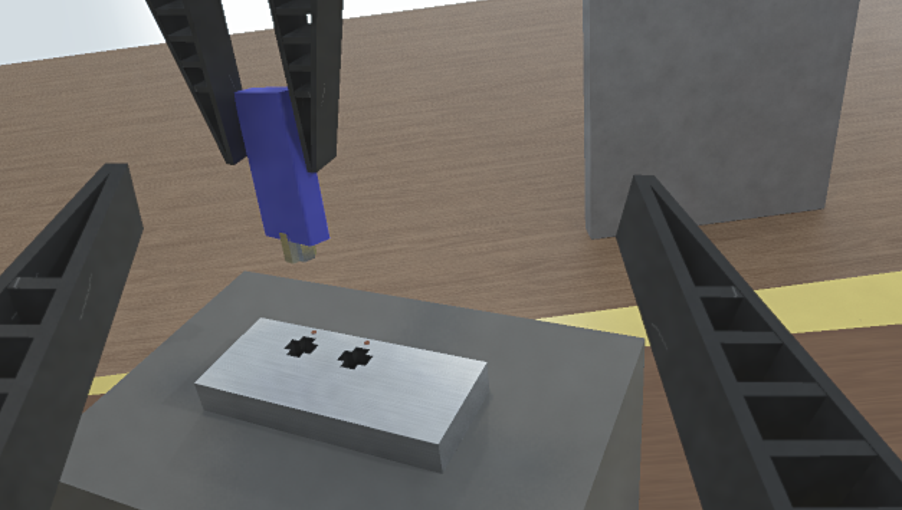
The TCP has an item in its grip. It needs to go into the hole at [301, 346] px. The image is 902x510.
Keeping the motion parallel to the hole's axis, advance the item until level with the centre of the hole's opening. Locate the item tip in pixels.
(317, 327)
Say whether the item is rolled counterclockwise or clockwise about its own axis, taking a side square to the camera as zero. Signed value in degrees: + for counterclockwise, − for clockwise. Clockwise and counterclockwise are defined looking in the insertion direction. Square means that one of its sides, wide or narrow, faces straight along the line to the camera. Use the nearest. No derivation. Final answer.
32
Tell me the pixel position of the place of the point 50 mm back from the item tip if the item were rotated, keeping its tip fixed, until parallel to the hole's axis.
(268, 119)
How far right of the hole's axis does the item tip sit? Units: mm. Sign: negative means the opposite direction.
7.2
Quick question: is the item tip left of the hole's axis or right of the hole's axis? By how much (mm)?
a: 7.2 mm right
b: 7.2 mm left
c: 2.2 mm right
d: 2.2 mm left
a
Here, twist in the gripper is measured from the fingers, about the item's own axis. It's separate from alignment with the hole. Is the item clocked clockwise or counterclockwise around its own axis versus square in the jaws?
Clockwise
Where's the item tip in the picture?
(301, 258)
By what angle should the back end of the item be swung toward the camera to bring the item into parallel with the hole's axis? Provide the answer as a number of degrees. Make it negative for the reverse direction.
11
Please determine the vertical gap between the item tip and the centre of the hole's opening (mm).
29.1 mm
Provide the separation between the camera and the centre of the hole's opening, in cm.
27.6 cm
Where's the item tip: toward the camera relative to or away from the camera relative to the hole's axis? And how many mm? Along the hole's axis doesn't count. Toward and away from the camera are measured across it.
Away, 9.2 mm
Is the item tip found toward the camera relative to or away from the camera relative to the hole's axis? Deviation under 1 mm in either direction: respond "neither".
Away
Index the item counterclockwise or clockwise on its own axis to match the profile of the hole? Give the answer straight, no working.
Counterclockwise
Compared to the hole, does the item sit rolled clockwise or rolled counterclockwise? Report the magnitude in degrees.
Clockwise, 20 degrees
